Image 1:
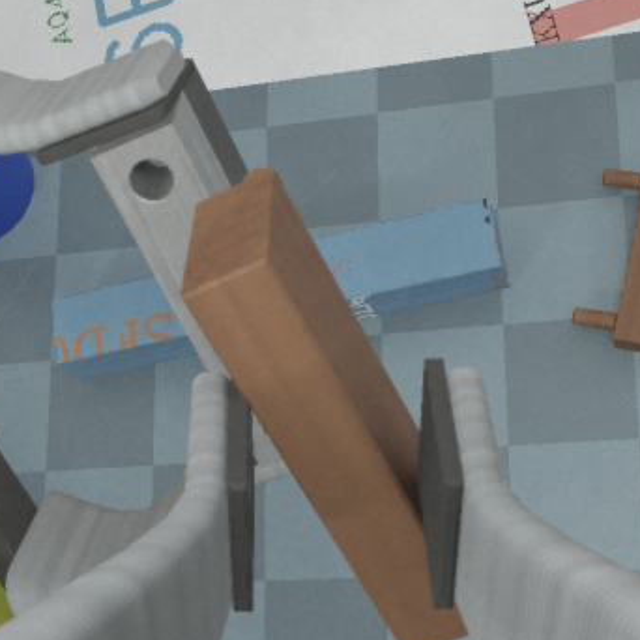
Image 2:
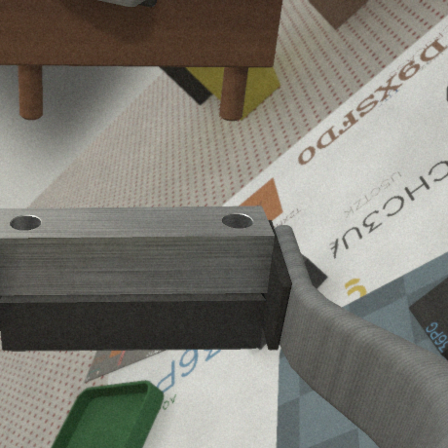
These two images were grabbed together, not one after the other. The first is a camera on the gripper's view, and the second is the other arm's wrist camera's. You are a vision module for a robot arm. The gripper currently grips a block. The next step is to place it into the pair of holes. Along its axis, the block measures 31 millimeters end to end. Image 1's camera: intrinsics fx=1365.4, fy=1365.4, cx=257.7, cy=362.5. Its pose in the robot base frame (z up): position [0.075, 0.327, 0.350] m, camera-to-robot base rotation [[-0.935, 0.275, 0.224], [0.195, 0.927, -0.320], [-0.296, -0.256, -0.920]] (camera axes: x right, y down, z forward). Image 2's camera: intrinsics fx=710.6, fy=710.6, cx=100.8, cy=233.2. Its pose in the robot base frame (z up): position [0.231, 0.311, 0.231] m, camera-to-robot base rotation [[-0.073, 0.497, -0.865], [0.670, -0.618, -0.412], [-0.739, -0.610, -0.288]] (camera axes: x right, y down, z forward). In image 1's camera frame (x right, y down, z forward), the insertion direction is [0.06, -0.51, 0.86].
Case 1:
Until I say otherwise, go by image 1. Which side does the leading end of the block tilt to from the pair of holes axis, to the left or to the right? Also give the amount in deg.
Left, 1°

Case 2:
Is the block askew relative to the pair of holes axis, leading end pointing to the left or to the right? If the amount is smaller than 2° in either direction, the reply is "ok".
ok

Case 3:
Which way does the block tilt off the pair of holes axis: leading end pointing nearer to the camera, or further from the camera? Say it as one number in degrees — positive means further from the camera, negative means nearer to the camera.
-1

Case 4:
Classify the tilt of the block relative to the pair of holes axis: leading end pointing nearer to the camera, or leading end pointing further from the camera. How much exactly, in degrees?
Nearer, 1°

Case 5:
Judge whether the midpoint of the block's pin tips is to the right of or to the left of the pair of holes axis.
Right

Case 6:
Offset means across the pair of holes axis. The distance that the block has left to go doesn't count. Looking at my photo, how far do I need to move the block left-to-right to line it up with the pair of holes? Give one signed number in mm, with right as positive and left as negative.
-14.8 mm

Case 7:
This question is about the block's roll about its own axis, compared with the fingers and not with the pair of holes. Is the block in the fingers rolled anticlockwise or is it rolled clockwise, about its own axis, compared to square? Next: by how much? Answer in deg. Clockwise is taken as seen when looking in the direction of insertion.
Anticlockwise, 26°

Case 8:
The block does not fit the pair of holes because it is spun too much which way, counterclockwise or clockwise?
counterclockwise

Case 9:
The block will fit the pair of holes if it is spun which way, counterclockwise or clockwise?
clockwise

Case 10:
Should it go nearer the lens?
No
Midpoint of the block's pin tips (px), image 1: [339, 317]
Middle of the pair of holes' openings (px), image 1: [219, 308]
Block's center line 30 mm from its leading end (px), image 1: [343, 469]
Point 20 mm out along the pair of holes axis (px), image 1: [205, 388]
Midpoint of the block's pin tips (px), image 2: [131, 117]
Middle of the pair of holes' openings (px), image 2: [131, 221]
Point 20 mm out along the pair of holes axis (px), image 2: [132, 117]
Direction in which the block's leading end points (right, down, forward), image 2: [-0.02, 0.87, 0.49]
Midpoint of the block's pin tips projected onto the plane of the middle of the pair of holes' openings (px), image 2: [130, 181]
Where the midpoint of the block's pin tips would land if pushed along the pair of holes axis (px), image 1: [339, 265]

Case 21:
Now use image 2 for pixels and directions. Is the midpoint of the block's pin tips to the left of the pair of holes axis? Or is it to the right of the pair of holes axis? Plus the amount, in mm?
Left, 0.2 mm

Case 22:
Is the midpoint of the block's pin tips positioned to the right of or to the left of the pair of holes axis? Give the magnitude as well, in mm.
Left, 0.2 mm
